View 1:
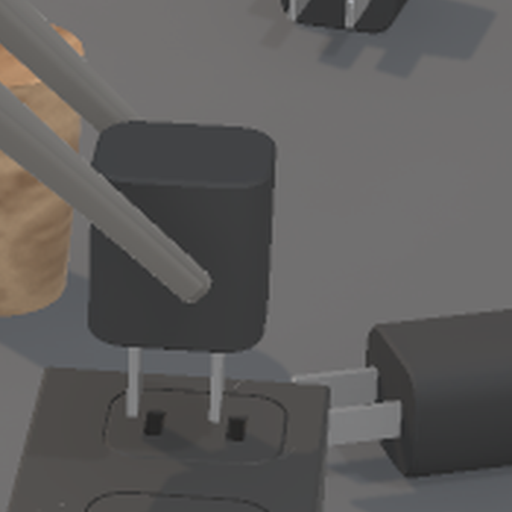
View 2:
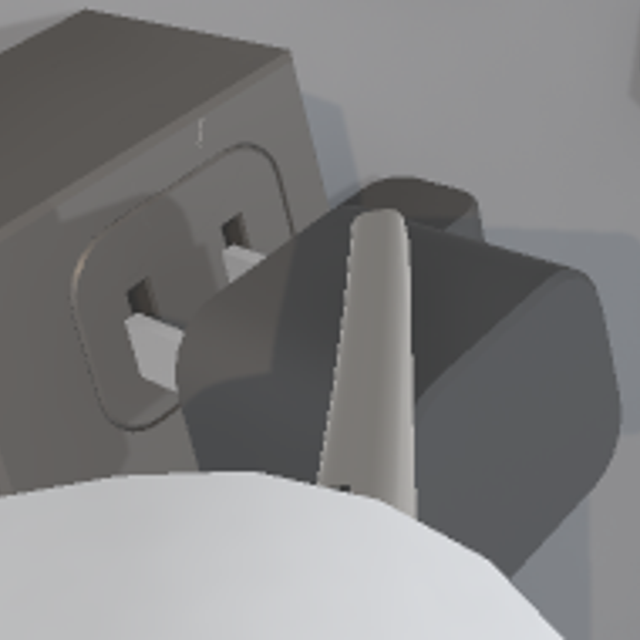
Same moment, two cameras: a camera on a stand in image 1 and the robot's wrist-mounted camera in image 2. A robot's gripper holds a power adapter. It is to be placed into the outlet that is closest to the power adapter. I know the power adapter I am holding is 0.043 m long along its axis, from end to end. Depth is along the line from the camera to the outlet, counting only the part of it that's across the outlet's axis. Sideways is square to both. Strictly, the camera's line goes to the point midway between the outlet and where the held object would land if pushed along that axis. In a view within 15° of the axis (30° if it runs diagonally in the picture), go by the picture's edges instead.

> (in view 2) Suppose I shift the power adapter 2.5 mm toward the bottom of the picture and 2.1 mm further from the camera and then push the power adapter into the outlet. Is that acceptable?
No. That move goes the wrong way. Shift the power adapter 2.5 mm toward the top of the picture and 2.1 mm further from the camera. Then push it straight in.
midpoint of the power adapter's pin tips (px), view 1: (174, 411)
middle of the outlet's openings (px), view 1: (195, 425)
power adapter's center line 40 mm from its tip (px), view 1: (183, 171)
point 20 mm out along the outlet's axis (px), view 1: (200, 309)
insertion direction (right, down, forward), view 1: [0.00, 0.83, 0.56]
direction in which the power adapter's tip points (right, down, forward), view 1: [0.00, 0.83, 0.56]
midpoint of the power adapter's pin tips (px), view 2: (185, 307)
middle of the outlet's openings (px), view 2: (194, 283)
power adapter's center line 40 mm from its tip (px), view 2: (492, 428)
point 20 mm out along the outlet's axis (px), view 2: (330, 334)
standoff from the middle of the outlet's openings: 2.4 mm
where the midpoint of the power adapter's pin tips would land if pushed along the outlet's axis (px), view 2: (170, 301)
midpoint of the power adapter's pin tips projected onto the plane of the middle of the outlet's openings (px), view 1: (174, 424)
